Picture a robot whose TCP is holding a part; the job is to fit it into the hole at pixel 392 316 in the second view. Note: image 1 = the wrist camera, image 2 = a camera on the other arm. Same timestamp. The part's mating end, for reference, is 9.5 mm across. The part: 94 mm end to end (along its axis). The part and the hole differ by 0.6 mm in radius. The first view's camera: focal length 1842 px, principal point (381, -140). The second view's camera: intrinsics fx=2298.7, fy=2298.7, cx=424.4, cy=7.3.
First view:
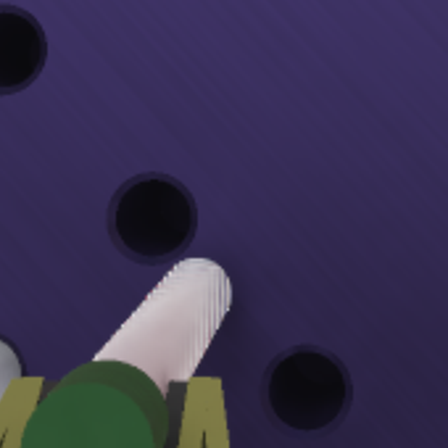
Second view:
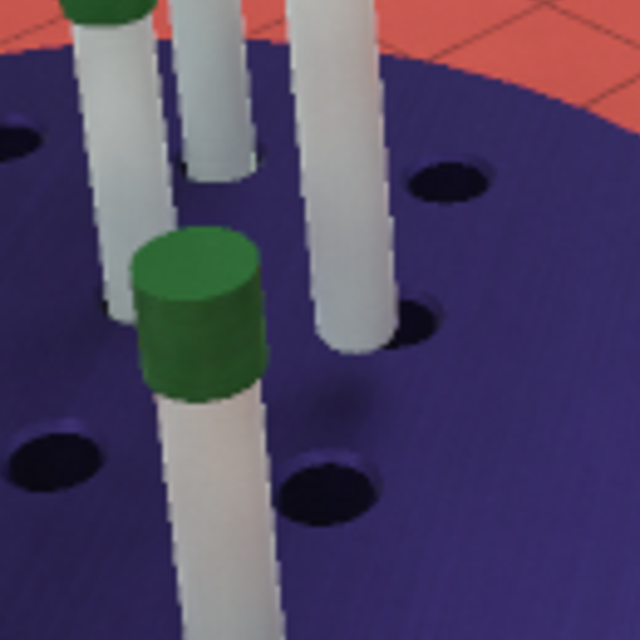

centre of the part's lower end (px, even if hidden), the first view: (197, 292)
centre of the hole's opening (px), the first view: (152, 218)
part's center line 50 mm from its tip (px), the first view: (151, 358)
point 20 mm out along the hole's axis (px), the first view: (128, 229)
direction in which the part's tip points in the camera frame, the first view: [0.00, 0.09, 1.00]
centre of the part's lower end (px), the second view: (357, 329)
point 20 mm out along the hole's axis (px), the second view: (384, 179)
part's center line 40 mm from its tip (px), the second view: (333, 40)
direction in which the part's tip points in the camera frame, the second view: [0.05, 0.86, 0.51]
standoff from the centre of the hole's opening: 6.6 mm
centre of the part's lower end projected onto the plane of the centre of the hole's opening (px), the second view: (360, 374)
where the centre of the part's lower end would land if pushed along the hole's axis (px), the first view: (203, 287)

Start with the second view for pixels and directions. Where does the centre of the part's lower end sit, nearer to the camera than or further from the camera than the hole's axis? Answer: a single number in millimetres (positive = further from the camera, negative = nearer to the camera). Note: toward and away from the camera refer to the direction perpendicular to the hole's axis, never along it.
-11.2

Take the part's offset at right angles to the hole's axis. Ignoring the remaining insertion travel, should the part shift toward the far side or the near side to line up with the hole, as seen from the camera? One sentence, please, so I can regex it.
It should shift toward the far side.

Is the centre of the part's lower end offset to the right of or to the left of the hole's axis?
left

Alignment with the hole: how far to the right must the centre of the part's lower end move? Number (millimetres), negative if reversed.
4.3

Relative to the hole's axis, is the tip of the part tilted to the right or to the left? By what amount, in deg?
right, 0.7°

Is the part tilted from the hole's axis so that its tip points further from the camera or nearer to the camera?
further

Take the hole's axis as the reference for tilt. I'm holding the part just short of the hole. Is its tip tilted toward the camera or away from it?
Away from the camera.
